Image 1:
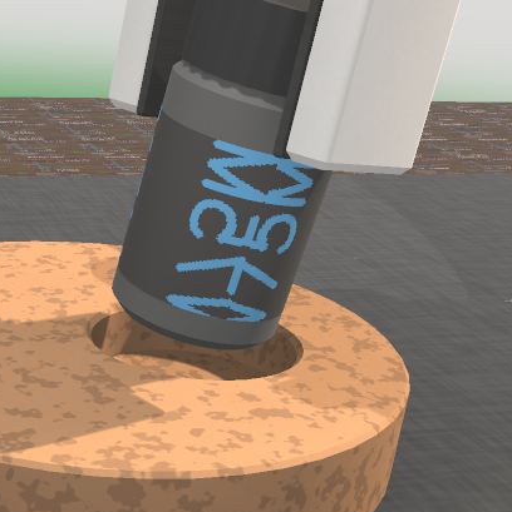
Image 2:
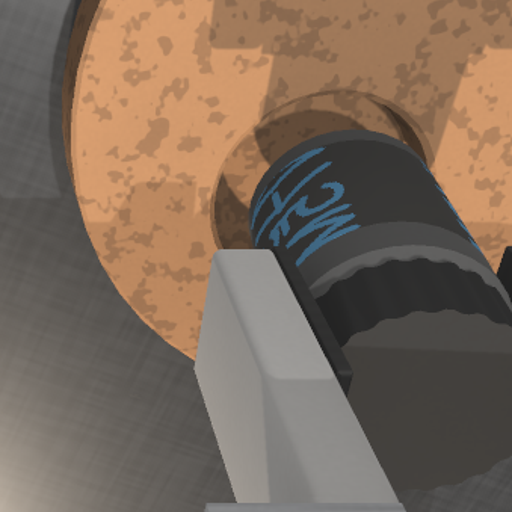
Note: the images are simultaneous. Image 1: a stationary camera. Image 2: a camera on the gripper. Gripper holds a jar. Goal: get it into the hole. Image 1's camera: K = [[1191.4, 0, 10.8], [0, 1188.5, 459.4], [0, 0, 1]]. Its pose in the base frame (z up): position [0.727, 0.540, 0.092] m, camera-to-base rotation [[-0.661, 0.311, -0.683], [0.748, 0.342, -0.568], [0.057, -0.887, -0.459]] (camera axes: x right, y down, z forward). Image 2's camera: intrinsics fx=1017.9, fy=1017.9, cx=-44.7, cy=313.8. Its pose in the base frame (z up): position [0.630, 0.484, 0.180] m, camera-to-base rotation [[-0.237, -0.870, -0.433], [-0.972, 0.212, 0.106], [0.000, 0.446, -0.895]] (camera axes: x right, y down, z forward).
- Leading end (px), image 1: (190, 316)
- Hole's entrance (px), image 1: (193, 336)
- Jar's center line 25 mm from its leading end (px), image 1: (233, 179)
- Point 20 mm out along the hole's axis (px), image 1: (209, 225)
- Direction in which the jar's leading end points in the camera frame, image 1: [-0.21, 0.85, 0.48]
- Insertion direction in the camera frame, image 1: [-0.06, 0.89, 0.46]
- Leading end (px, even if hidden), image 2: (337, 207)
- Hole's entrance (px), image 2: (322, 200)
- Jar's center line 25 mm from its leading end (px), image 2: (370, 284)
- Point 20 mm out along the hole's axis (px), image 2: (365, 246)
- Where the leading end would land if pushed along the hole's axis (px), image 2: (331, 200)
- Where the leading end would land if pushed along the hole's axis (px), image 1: (187, 334)
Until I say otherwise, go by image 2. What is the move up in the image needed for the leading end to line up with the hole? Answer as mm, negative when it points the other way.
0.0
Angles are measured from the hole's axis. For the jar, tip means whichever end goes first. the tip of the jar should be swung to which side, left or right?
left
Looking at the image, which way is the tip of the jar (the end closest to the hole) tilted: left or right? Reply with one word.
right
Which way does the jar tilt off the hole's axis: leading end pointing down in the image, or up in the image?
Up
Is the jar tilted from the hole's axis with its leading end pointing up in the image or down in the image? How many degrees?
6.2° up
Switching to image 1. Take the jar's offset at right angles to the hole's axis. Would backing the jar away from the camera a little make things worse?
Yes
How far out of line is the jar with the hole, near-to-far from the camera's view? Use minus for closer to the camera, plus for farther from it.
+1.1 mm
